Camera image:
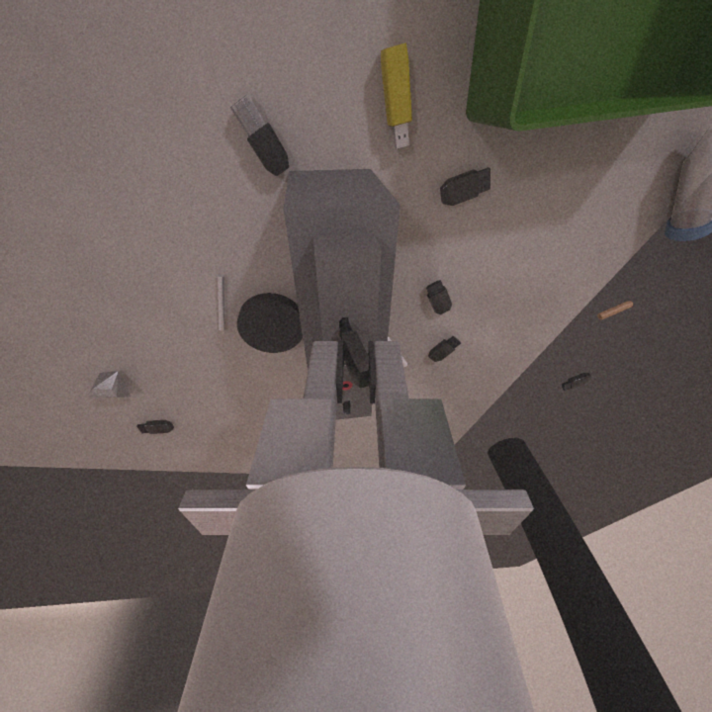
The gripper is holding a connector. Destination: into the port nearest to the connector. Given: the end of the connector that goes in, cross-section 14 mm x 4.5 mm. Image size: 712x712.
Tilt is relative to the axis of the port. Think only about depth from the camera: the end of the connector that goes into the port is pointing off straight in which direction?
Toward the camera

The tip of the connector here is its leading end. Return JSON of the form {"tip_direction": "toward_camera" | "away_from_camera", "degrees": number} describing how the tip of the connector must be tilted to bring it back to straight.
{"tip_direction": "away_from_camera", "degrees": 2.4}

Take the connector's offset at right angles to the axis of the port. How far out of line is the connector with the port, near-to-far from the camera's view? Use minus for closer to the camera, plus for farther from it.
+2 mm

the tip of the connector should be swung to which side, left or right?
right

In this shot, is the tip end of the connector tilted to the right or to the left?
It's tilted to the left.

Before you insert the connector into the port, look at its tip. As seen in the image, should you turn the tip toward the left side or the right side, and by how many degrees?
The right side, 9.0 degrees
